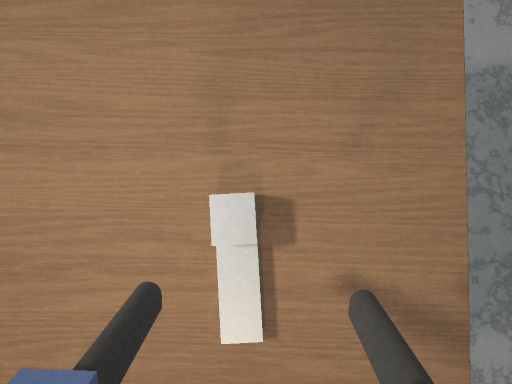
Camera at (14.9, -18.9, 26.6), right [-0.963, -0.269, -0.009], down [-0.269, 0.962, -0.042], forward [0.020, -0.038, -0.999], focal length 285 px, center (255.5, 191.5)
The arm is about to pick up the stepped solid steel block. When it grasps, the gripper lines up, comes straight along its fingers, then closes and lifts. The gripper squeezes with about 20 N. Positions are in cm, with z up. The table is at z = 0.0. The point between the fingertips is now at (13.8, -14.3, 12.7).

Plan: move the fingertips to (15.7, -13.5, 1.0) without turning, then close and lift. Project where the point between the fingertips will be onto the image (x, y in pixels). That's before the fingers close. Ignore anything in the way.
(234, 260)

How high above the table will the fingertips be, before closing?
1.0 cm

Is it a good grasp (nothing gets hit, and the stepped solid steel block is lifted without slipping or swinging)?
Yes.
